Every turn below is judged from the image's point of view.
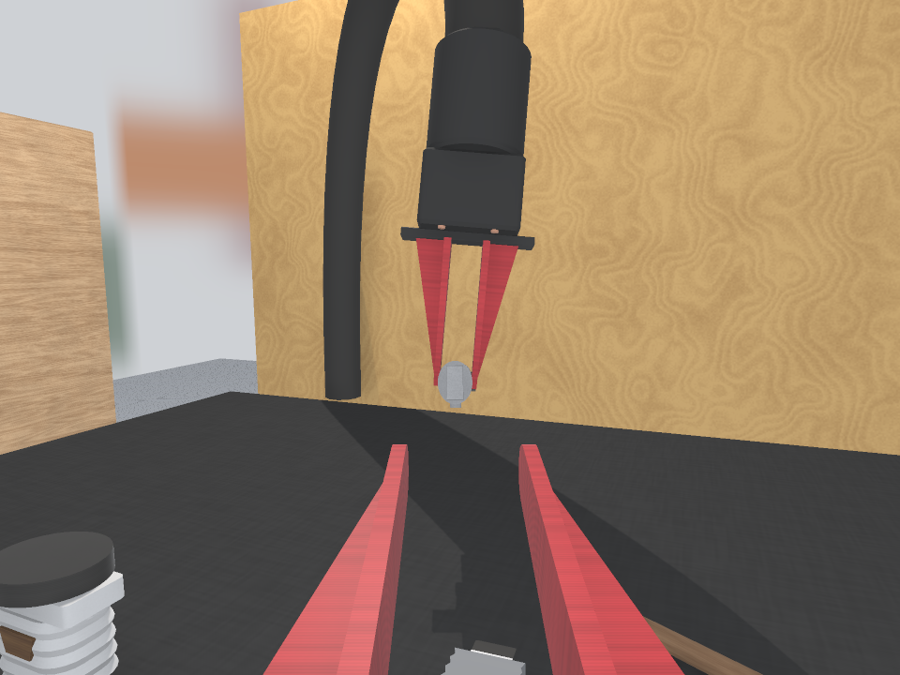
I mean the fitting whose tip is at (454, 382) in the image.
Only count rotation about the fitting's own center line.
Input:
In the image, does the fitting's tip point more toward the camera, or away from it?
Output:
Toward
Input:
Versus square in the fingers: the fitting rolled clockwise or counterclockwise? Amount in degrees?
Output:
Counterclockwise, 5 degrees
